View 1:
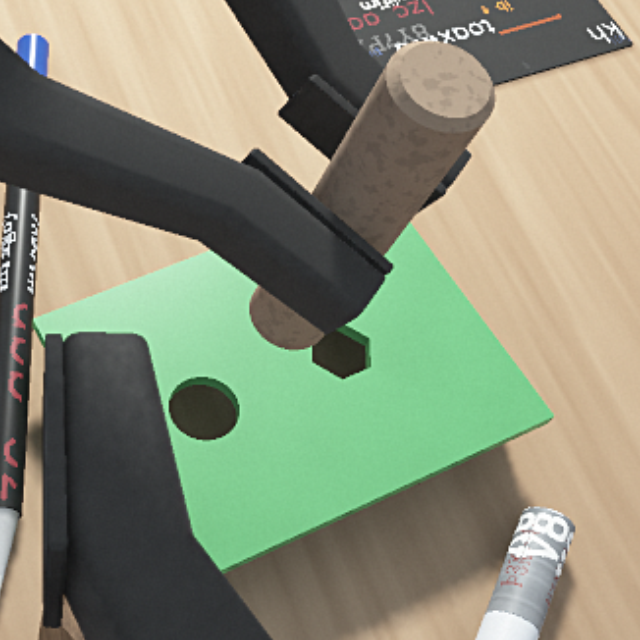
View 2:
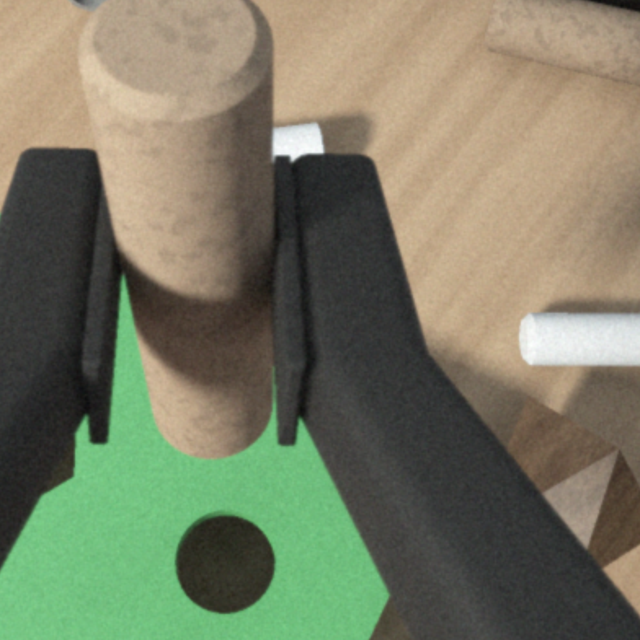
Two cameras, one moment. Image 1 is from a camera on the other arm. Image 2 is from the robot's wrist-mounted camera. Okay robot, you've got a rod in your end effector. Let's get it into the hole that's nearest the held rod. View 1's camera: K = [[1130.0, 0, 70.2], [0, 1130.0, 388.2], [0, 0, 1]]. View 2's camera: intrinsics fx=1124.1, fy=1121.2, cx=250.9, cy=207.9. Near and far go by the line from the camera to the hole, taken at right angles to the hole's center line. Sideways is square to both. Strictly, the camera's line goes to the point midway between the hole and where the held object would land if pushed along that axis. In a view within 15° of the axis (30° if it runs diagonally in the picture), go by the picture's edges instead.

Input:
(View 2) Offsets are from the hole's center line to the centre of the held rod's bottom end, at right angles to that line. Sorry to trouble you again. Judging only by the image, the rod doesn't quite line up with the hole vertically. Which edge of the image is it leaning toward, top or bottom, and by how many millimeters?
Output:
Top, 9.1 mm
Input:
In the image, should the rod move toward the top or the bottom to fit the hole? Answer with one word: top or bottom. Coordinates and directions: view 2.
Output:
bottom
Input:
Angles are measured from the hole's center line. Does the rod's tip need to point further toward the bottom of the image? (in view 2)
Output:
No
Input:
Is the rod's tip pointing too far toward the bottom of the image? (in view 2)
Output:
Yes
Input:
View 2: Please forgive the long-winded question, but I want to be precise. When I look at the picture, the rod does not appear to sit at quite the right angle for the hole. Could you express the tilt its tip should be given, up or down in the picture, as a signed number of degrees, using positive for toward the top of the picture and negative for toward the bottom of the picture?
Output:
+7°
